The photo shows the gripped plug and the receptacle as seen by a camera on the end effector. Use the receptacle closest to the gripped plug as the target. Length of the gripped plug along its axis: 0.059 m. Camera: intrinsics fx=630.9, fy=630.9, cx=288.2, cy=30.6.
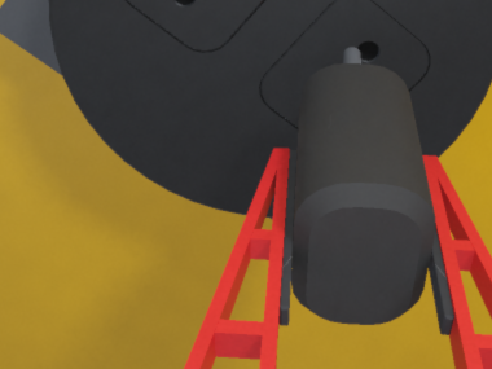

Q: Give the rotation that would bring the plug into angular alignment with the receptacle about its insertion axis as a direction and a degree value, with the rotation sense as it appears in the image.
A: clockwise 39 deg
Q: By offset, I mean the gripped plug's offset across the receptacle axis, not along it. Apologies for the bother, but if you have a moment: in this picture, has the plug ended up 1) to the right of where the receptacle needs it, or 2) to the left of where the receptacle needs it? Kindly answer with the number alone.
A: 1
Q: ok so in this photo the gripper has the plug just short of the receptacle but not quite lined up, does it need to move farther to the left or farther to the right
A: farther to the left
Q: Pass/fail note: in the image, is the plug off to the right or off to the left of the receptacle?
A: Off to the right
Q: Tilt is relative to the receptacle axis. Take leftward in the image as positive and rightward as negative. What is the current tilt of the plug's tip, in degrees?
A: -3°
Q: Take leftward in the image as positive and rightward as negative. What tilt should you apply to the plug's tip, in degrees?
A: 3°
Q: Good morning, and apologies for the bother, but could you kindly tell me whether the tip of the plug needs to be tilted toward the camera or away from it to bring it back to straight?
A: Away
